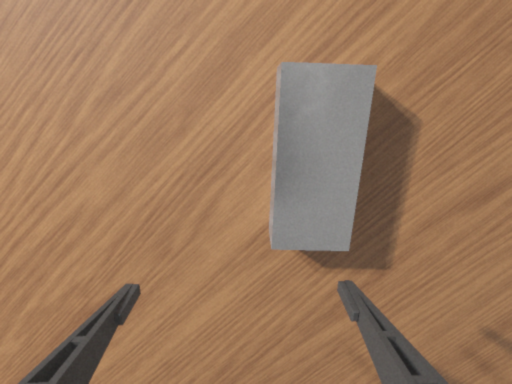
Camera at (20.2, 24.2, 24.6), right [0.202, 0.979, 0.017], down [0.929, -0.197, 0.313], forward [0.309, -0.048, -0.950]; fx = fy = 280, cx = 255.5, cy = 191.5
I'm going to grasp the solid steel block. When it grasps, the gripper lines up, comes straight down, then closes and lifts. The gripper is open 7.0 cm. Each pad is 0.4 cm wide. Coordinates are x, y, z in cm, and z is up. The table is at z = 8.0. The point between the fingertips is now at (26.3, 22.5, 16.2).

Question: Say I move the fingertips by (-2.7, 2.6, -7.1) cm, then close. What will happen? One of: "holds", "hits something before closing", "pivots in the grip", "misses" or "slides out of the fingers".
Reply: hits something before closing

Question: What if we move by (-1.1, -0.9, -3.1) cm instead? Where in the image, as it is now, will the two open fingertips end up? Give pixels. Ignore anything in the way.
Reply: (139, 226) and (295, 224)

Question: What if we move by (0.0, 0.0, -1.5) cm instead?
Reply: (154, 265) and (326, 262)

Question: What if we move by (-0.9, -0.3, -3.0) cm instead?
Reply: (151, 229) and (308, 227)

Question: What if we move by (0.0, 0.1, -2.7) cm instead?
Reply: (164, 249) and (320, 247)

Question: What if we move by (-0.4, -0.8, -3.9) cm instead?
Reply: (151, 233) and (295, 231)

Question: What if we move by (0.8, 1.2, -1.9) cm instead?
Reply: (191, 271) and (355, 269)

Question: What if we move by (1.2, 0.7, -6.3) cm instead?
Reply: (200, 233) and (320, 231)

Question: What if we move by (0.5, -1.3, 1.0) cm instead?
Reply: (95, 327) and (308, 323)
